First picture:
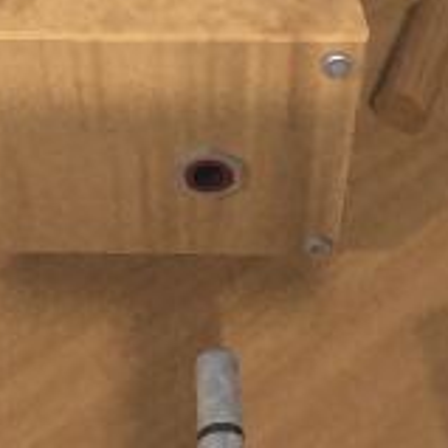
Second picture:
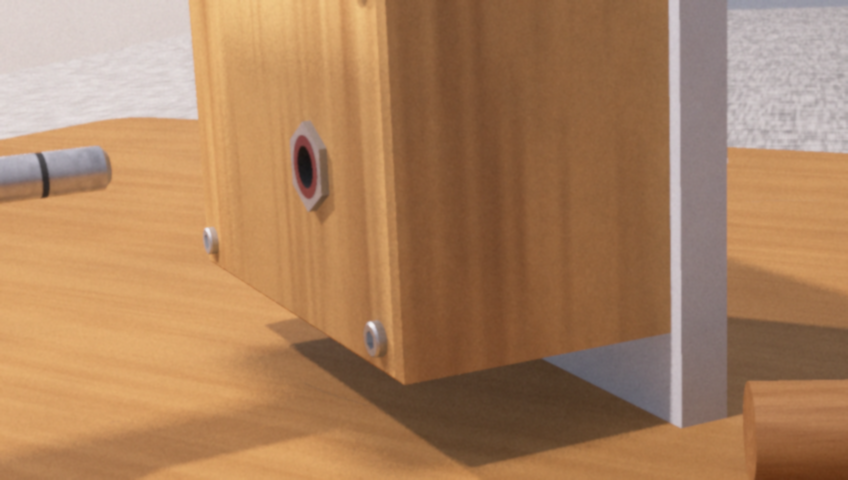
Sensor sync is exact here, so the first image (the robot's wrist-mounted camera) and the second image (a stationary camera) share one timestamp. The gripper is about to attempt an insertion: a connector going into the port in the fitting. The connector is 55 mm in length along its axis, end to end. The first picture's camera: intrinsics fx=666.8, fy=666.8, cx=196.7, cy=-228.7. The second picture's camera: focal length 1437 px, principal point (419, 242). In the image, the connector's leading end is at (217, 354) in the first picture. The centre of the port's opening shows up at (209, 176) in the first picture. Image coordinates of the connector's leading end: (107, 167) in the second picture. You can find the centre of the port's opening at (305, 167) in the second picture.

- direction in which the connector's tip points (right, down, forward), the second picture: [0.88, -0.14, 0.45]
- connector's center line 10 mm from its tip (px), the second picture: (36, 176)
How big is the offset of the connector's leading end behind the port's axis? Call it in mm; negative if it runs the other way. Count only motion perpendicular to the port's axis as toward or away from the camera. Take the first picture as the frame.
-3.6
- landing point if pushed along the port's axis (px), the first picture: (214, 163)
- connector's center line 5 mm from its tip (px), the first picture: (219, 397)
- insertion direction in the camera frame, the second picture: [0.90, -0.14, 0.41]
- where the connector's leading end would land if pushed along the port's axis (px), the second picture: (306, 144)
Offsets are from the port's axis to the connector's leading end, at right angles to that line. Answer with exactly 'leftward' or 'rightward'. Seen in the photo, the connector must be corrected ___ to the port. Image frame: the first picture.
leftward
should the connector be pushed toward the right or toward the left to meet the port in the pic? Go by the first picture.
toward the left
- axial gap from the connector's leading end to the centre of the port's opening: 30.1 mm
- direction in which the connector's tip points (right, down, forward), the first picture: [-0.03, -0.41, 0.91]
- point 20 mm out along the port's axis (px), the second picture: (176, 182)
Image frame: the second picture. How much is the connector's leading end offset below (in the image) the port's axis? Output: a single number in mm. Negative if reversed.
-3.4
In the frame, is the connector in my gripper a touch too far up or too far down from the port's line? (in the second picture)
up
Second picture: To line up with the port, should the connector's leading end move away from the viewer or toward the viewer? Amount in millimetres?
away, 1.7 mm
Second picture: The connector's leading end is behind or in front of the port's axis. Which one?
in front
